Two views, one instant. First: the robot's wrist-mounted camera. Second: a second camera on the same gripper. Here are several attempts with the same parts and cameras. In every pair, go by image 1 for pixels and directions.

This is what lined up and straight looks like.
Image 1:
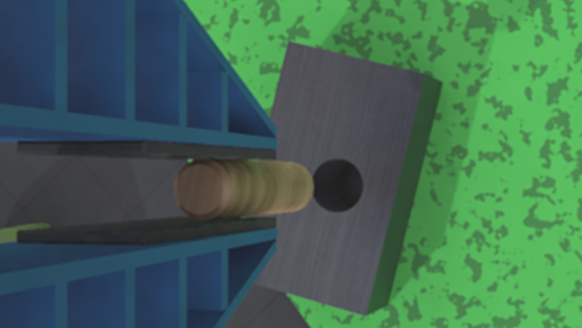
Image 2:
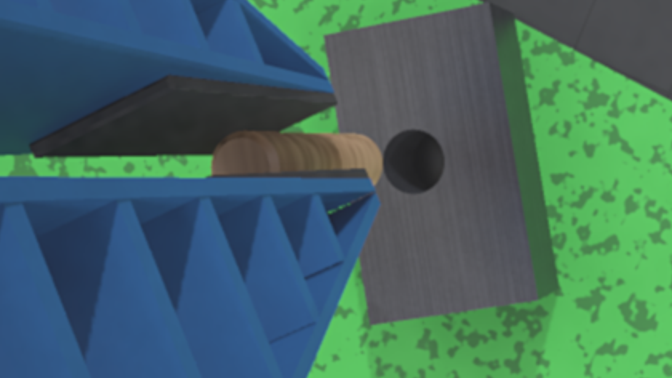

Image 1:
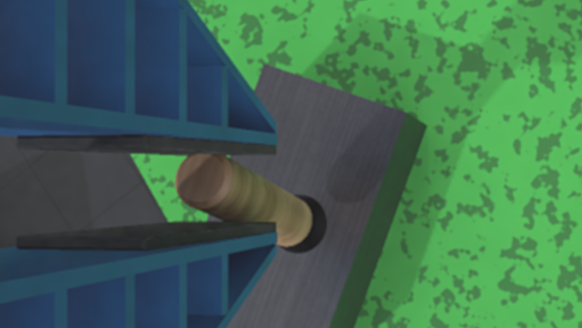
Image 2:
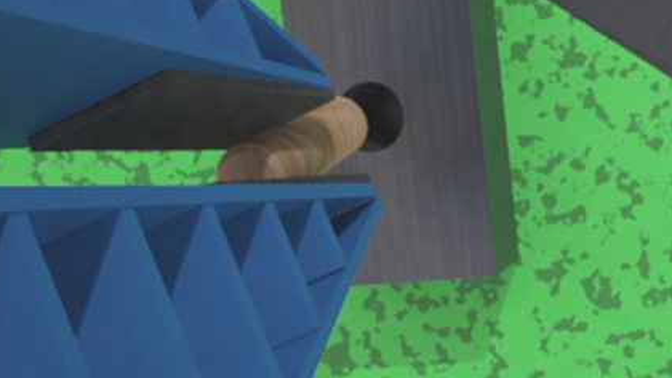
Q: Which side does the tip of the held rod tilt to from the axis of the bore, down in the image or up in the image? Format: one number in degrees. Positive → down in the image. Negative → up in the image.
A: +8
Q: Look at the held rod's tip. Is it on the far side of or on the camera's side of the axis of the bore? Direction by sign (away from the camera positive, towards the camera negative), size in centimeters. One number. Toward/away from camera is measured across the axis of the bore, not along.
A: -0.15
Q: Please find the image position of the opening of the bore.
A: (298, 223)

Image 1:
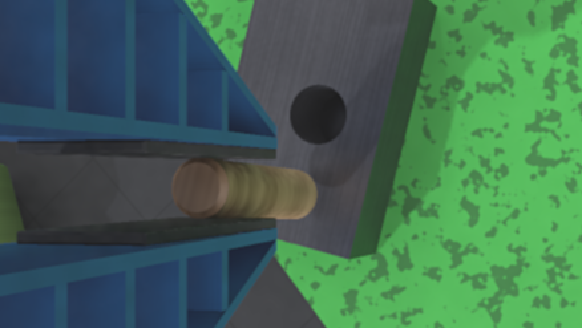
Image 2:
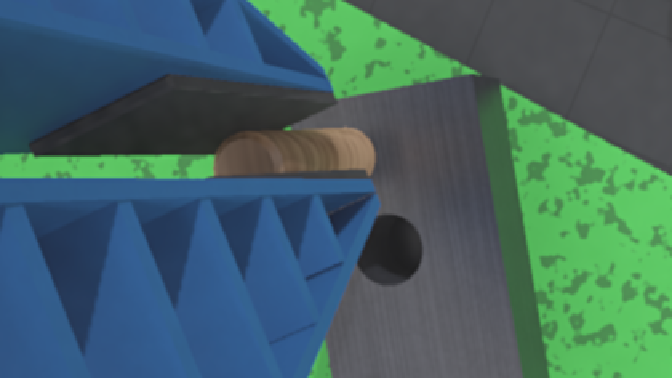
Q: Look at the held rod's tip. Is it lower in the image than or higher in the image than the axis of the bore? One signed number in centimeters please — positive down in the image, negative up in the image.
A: +1.37
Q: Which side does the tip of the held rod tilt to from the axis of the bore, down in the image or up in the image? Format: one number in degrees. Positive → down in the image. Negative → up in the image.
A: +2
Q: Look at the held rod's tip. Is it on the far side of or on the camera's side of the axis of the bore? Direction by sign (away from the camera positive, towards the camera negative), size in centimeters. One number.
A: +0.05
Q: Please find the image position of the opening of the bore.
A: (318, 114)

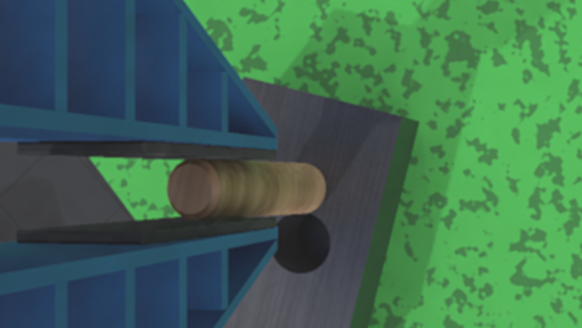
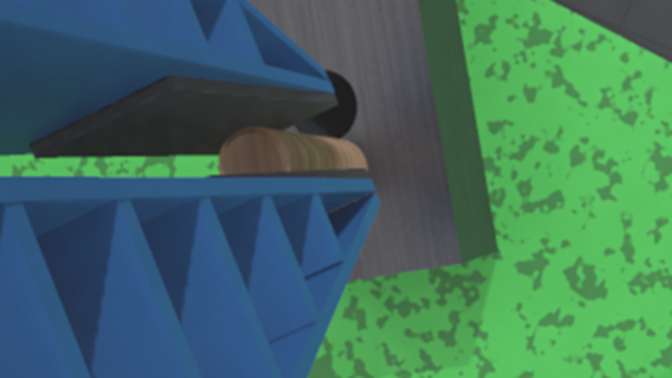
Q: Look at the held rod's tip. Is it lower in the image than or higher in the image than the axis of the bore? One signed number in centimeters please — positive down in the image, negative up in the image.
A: -0.88
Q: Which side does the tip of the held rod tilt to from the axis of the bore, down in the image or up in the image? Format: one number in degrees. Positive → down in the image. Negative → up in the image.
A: +2
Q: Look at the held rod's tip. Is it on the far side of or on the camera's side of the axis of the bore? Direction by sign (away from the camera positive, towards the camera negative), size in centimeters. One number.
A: -0.22
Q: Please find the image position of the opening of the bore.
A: (300, 242)

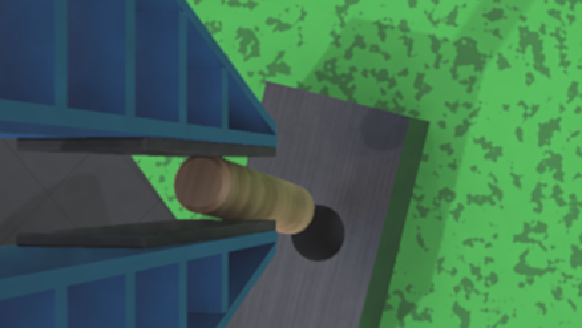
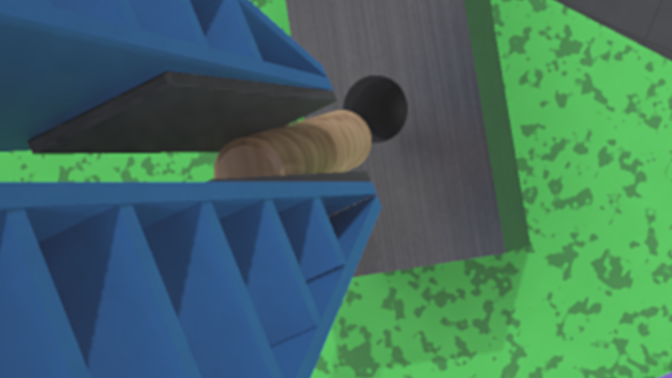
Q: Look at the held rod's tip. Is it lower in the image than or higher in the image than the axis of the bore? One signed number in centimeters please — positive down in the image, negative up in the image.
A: -0.46
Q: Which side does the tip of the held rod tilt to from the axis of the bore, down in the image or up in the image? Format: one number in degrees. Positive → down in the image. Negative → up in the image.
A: +8
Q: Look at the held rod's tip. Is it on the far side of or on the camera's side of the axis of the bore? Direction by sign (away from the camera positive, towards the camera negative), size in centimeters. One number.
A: -0.14
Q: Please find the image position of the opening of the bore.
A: (317, 233)

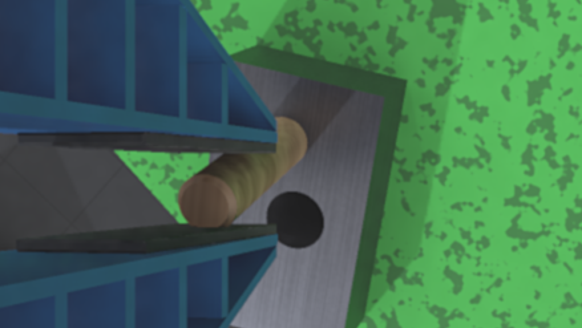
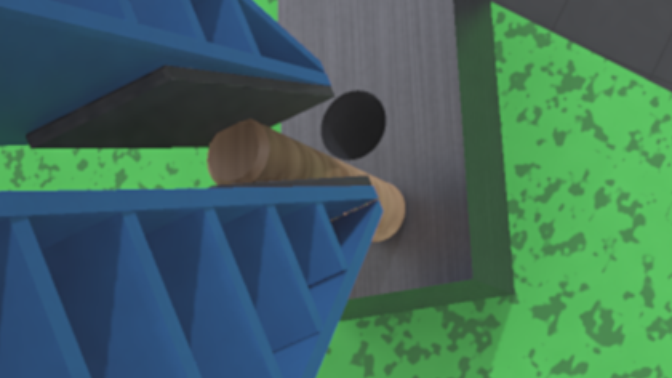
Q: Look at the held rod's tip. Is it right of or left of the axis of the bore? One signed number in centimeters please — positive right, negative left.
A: -0.09
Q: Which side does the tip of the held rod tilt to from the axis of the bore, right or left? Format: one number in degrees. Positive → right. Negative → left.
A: -2
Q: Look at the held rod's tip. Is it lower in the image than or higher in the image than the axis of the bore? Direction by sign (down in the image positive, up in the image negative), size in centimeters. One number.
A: -1.39
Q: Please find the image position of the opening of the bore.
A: (295, 220)
